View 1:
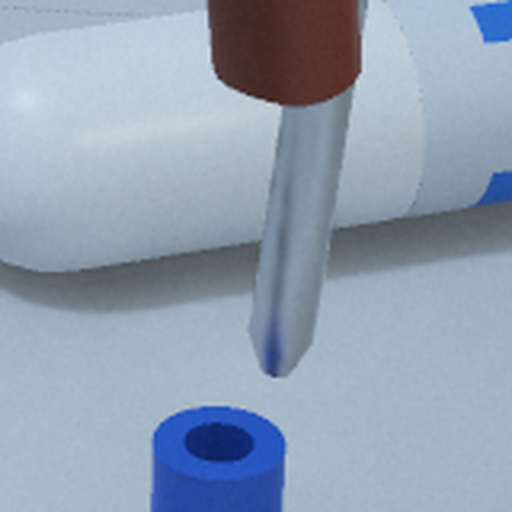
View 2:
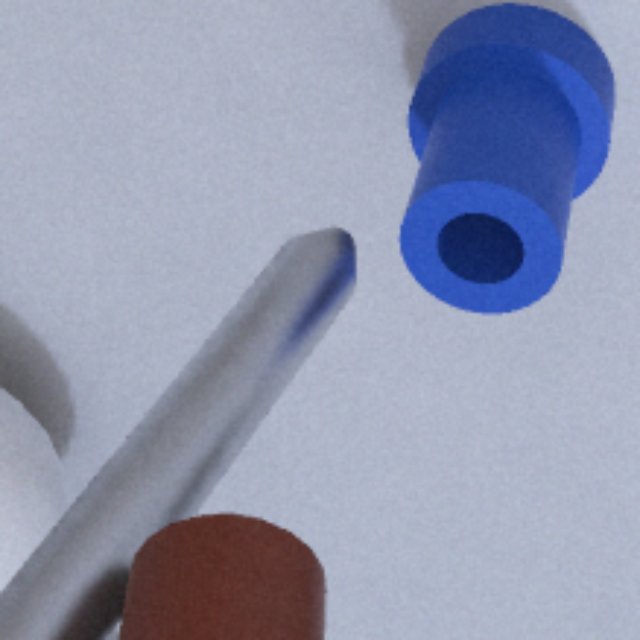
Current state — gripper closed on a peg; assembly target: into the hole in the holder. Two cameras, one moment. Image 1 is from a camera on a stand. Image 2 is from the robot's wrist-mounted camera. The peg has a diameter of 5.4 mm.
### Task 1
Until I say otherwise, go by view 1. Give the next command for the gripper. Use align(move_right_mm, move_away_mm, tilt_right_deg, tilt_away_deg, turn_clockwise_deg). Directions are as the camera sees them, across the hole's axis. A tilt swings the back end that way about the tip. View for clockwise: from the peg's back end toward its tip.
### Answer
align(-4.3, -7.8, -6, -11, 0)

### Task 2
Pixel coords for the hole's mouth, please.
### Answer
(219, 442)

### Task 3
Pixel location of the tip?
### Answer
(275, 371)

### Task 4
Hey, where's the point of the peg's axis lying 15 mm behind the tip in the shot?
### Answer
(302, 199)

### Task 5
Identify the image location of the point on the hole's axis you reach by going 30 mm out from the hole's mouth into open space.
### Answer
(230, 108)

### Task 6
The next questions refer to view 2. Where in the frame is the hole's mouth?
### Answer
(480, 248)

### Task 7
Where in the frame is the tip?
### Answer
(338, 242)

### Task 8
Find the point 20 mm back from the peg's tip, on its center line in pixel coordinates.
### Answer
(182, 448)

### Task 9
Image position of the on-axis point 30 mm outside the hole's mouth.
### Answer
(391, 630)

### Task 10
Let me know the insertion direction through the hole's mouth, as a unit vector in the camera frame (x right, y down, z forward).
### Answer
[0.22, -0.46, 0.86]

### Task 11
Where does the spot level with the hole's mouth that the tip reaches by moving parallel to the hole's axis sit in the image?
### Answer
(345, 224)

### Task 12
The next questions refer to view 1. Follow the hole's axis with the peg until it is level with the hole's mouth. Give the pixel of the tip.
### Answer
(274, 392)
